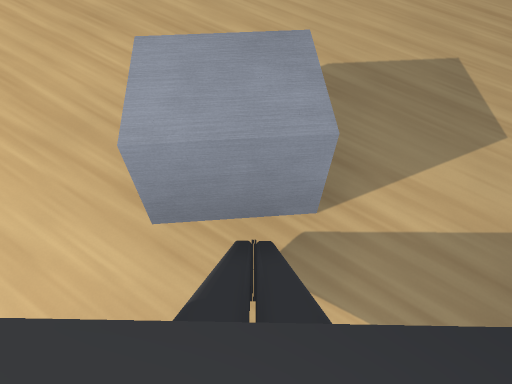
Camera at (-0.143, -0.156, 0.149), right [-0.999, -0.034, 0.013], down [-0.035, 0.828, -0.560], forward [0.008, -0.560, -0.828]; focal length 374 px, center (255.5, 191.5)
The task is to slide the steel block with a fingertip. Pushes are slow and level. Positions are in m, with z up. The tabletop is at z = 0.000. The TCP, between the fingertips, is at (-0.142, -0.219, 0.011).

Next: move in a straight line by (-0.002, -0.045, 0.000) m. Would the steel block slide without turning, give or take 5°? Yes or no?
No

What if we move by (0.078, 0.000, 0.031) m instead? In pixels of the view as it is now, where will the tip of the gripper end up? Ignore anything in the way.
(21, 208)

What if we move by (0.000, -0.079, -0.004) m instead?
(259, 121)

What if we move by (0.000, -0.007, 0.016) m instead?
(254, 220)
